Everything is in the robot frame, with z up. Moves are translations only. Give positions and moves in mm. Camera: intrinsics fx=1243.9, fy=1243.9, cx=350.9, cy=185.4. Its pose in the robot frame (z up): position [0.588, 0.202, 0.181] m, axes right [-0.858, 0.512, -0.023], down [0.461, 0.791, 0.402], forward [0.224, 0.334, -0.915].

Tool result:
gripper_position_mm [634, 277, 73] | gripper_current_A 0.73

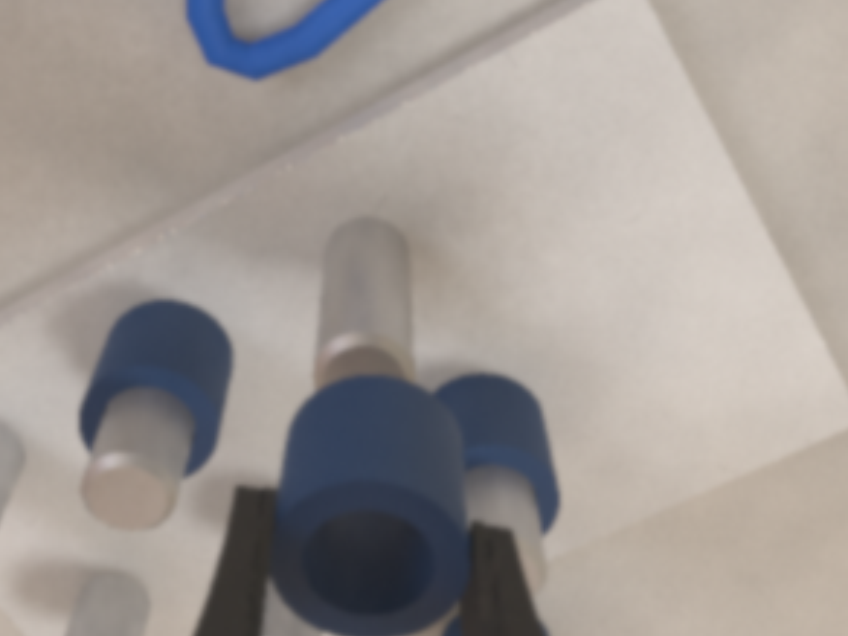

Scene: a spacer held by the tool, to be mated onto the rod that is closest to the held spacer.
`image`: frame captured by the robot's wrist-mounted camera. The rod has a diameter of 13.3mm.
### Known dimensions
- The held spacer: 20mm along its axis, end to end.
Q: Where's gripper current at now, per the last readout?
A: 0.73 A

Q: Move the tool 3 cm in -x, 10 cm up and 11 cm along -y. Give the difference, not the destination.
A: [-30, -110, 100]

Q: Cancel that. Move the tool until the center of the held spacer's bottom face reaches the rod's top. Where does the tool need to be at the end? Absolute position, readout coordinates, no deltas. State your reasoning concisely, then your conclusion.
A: Now at [634, 277, 73]
Move by [1, -1, -14]
x: 634 + 1 = 635
y: 277 - 1 = 276
z: 73 - 14 = 59
Answer: [635, 276, 59]
